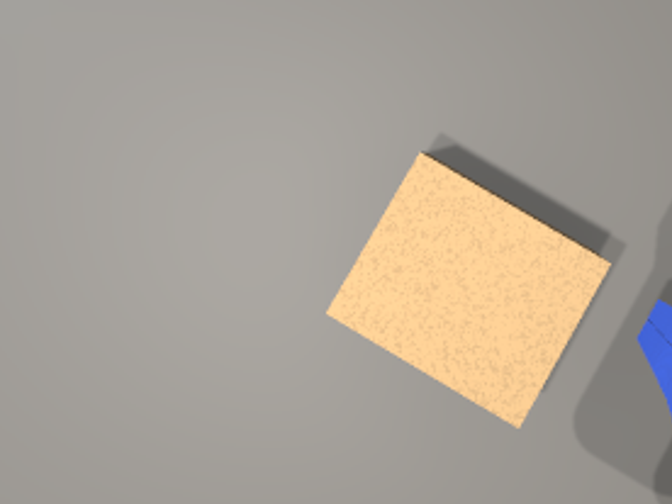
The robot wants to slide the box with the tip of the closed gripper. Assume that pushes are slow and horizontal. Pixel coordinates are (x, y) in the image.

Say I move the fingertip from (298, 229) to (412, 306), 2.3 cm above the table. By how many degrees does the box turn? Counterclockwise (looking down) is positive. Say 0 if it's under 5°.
13

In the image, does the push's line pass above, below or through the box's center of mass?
Below it

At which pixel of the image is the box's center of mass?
(468, 279)

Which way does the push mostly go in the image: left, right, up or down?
right
